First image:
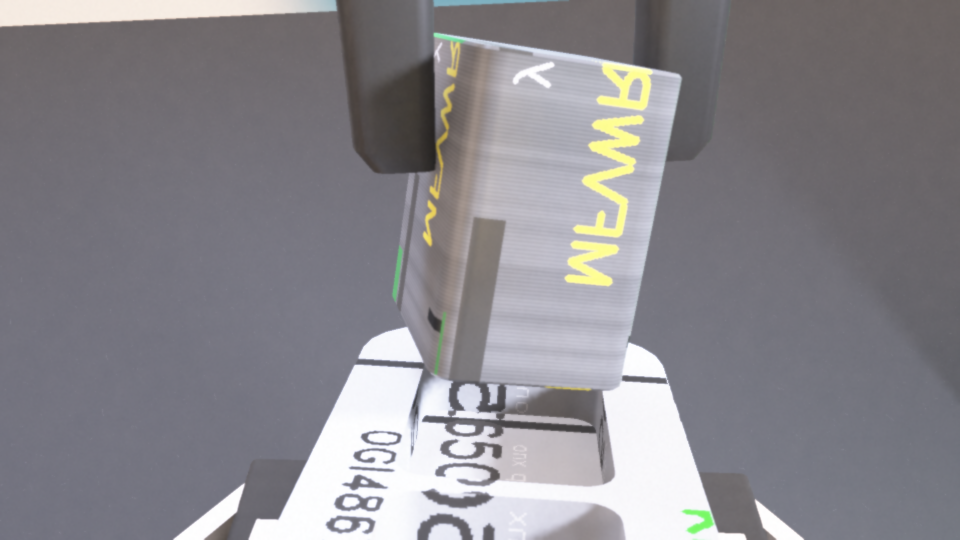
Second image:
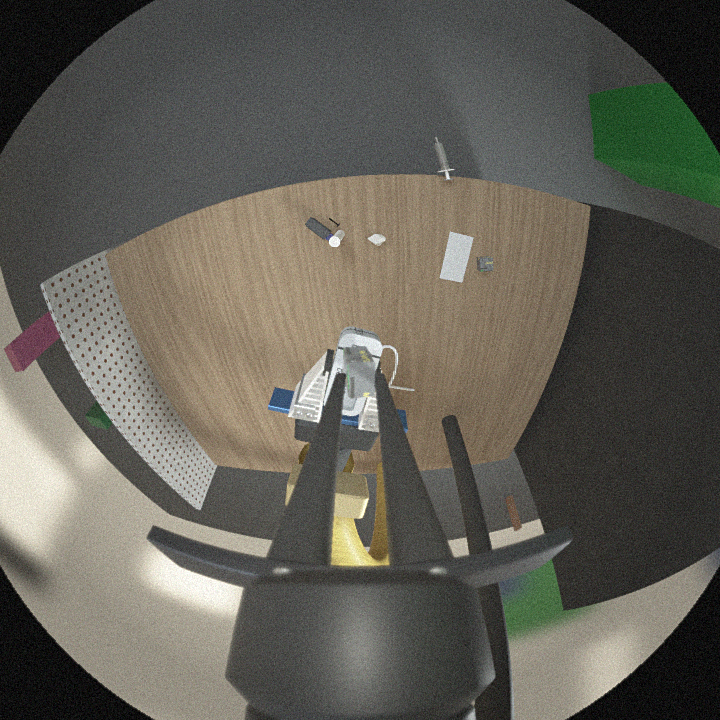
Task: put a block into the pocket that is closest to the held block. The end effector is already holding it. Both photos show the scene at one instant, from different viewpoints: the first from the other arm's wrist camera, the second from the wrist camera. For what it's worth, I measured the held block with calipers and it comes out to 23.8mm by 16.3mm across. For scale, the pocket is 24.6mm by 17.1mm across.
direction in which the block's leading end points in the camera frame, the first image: [-0.15, 0.96, 0.24]
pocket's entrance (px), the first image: (508, 413)
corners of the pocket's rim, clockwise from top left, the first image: (426, 356), (598, 367), (618, 489), (390, 473)
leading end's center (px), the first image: (496, 337)
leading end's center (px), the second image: (355, 362)
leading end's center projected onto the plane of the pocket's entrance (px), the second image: (355, 359)
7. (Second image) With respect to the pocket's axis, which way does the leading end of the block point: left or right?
left
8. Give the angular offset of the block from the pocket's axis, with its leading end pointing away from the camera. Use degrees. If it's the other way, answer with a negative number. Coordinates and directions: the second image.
0
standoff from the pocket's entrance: 5 mm
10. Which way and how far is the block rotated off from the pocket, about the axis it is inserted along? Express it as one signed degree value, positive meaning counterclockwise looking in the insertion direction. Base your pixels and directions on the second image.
+16°
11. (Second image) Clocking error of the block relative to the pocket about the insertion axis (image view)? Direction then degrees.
CCW 16 deg
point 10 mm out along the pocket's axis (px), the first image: (515, 304)
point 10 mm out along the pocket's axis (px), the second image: (356, 371)
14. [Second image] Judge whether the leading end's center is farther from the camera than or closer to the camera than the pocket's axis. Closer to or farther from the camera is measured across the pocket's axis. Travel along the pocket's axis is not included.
closer
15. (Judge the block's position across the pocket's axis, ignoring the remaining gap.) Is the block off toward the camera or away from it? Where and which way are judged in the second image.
toward
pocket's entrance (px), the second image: (355, 365)
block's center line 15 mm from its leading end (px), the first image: (523, 173)
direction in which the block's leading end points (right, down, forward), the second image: [-0.16, -0.40, 0.90]
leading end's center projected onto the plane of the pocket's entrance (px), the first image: (493, 393)
